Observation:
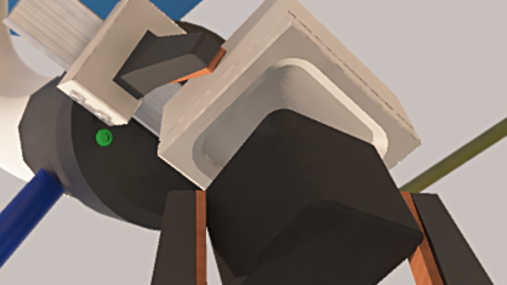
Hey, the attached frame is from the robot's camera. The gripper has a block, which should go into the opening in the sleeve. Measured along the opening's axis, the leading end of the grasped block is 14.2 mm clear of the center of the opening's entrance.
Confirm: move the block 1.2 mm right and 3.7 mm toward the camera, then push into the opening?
Not yet. That move goes the wrong way. Swing the block's tail end 9 degrees left and 16 degrees toward the camera, pivoting on its leading end. Roll it 10 degrees clockwise, as seen from its tail end. Move the block 1.2 mm right and 3.7 mm away from the camera. Then push it straight in.
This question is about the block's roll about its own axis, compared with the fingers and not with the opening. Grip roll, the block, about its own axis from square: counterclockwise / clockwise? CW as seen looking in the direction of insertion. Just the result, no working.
Clockwise
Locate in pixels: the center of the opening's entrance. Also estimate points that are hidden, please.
[289, 150]
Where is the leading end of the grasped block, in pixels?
[287, 173]
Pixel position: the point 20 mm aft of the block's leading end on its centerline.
[323, 263]
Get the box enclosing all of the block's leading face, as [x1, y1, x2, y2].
[197, 105, 376, 229]
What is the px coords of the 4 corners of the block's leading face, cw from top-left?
[275, 105], [376, 147], [296, 229], [197, 200]
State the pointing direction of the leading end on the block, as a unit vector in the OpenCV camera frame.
[-0.21, -0.71, 0.67]
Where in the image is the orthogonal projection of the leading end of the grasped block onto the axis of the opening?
[297, 189]
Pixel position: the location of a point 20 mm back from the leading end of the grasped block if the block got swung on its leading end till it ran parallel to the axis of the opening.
[299, 243]
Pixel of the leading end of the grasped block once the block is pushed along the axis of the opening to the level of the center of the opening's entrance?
[280, 135]
